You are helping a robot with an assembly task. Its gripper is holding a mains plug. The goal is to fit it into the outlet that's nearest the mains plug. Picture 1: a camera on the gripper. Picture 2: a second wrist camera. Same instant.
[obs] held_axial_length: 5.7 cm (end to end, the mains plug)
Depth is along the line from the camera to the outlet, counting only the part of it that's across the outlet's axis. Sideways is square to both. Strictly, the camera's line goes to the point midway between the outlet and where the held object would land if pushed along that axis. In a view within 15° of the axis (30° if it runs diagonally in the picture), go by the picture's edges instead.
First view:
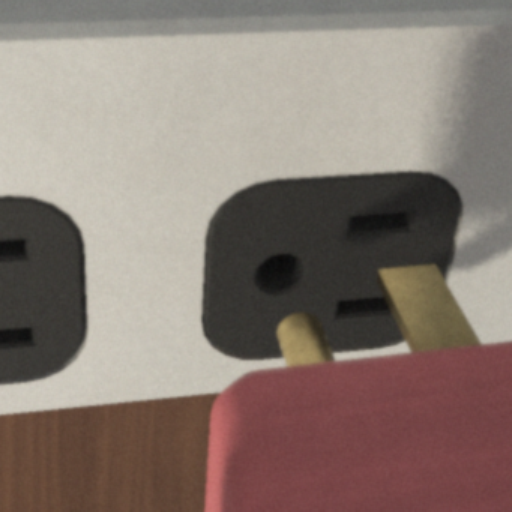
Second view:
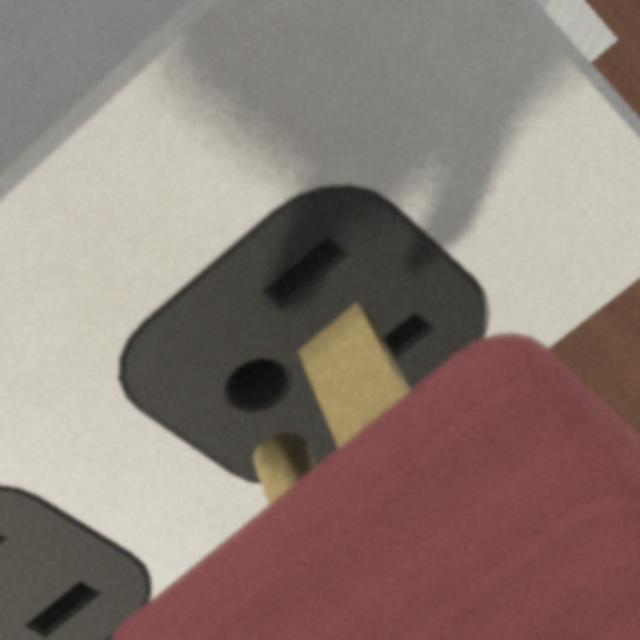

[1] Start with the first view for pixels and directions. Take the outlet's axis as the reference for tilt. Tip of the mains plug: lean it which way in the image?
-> Right
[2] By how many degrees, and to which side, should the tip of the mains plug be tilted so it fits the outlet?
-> 2° to the right
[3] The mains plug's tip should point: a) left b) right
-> b
